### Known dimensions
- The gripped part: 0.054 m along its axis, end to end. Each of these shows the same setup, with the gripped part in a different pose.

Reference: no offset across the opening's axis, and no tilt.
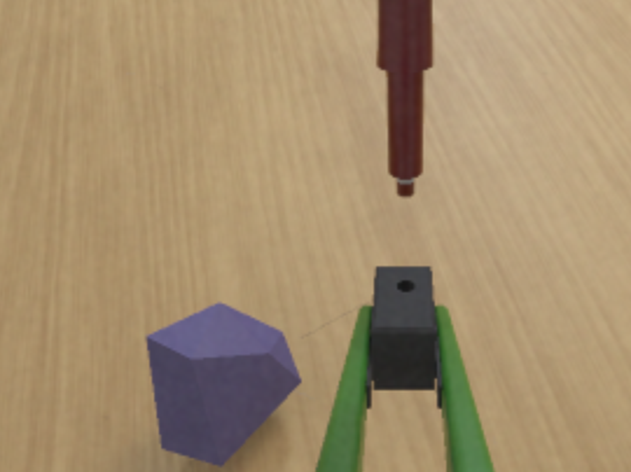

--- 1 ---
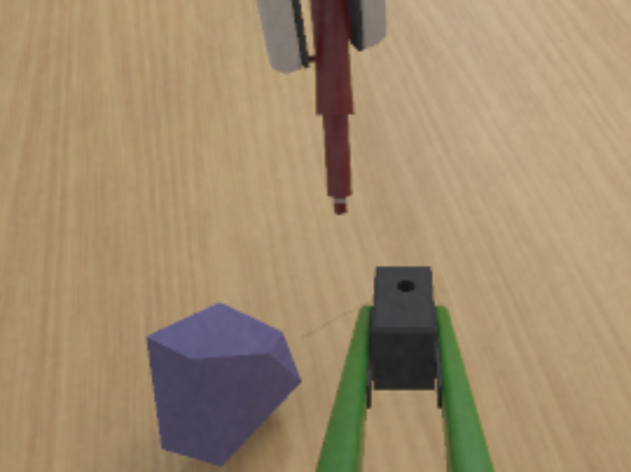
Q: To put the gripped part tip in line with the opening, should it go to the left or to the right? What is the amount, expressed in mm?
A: Right, 15 mm
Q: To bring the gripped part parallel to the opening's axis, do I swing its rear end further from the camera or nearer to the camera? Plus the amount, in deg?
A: Nearer, 20°
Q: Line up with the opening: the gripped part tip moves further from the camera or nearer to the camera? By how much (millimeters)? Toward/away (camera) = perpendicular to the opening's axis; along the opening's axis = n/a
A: Nearer, 28 mm
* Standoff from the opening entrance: 3 mm

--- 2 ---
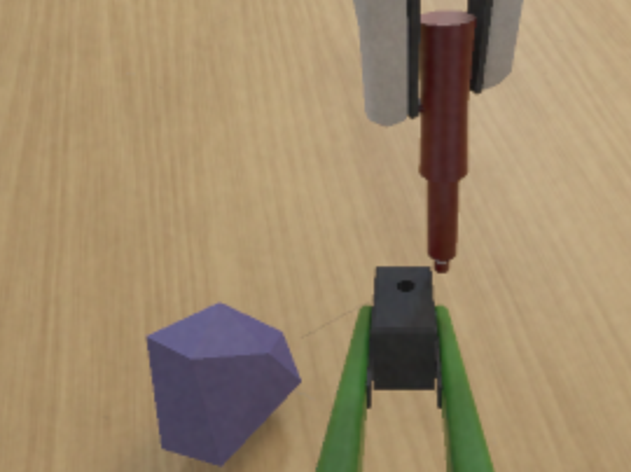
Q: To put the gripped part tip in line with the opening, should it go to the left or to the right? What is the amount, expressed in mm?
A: Left, 8 mm
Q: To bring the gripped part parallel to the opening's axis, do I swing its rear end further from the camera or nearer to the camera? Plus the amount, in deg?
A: Further, 2°
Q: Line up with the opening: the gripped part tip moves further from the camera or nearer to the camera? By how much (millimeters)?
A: Nearer, 5 mm
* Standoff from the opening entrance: 1 mm

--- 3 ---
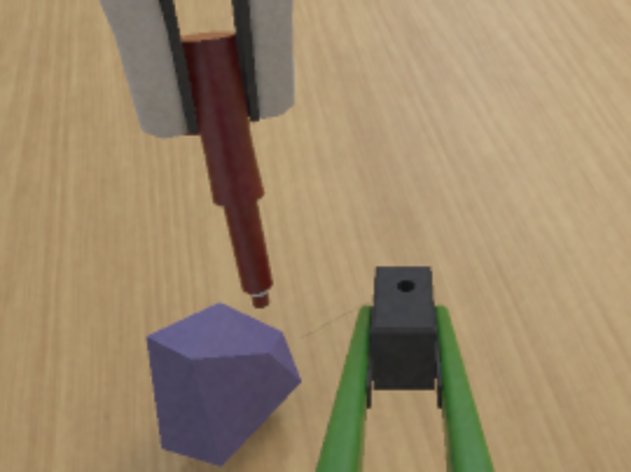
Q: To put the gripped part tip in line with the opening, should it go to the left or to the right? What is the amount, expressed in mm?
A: Right, 31 mm
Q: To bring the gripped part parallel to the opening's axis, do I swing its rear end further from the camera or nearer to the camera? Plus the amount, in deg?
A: Nearer, 5°
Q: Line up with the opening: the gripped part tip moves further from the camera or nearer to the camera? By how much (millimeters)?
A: Further, 1 mm
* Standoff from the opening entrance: 0 mm

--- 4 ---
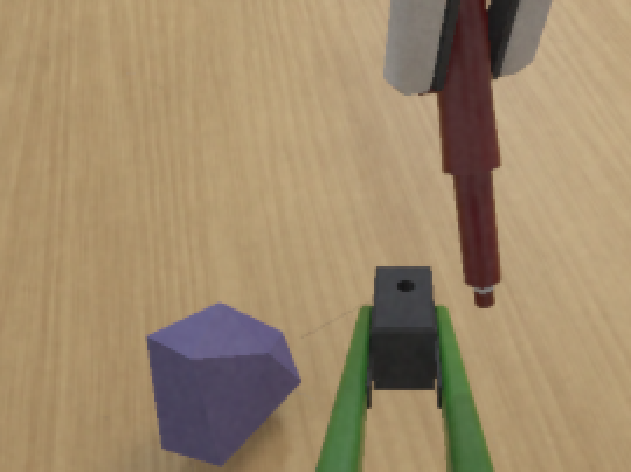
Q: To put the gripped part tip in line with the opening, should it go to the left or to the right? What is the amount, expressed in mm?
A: Left, 16 mm
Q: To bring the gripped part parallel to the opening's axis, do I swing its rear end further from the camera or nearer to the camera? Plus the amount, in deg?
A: Nearer, 14°
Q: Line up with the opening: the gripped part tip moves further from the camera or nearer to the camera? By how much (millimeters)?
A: Further, 17 mm
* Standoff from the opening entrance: 10 mm

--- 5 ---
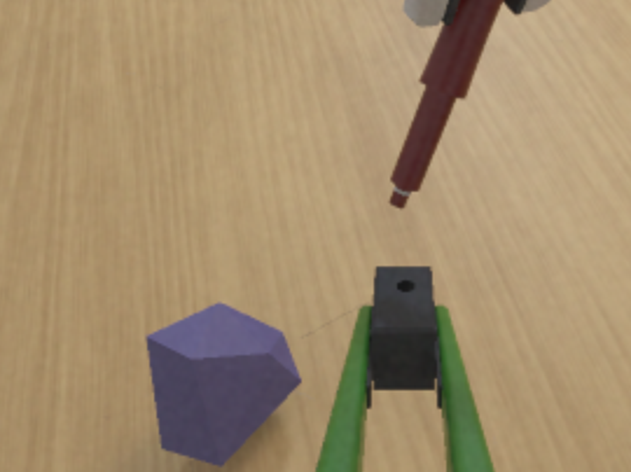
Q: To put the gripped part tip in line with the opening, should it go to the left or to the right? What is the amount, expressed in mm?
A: Right, 2 mm
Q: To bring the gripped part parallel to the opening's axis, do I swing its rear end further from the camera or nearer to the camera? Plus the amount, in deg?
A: Nearer, 11°
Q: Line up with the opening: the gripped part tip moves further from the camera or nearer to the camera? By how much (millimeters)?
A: Nearer, 5 mm
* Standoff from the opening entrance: 17 mm

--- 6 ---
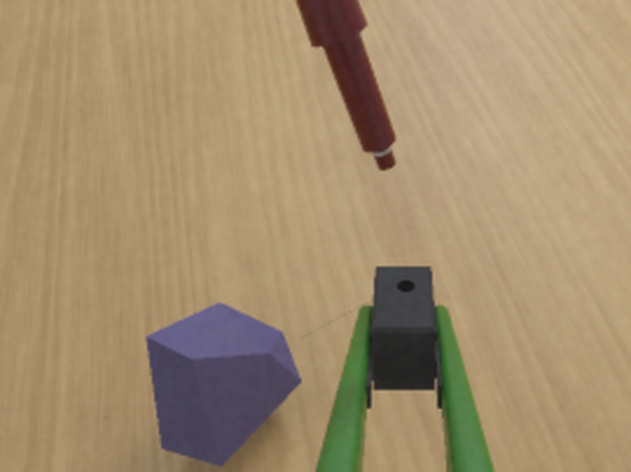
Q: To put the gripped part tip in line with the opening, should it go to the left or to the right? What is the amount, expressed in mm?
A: Right, 3 mm
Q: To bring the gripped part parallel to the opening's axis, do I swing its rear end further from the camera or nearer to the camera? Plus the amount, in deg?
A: Further, 3°
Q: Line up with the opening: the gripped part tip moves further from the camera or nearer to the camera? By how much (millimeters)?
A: Further, 2 mm
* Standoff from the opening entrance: 30 mm

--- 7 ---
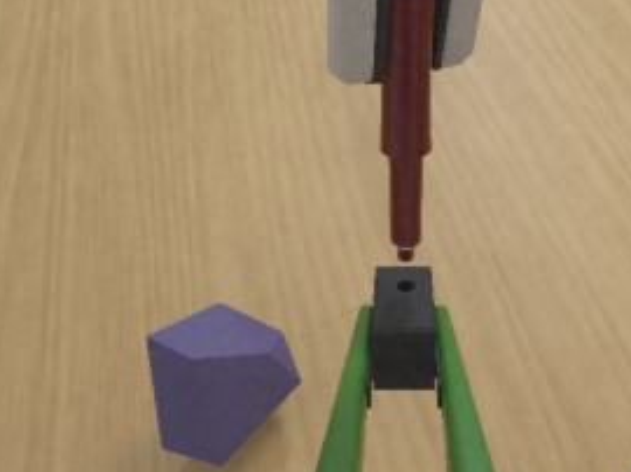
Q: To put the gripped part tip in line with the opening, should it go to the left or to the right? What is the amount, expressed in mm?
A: 0 mm
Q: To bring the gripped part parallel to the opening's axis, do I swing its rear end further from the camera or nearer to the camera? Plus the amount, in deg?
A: 0°
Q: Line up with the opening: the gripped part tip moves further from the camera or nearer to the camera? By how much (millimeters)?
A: 0 mm
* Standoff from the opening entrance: 8 mm
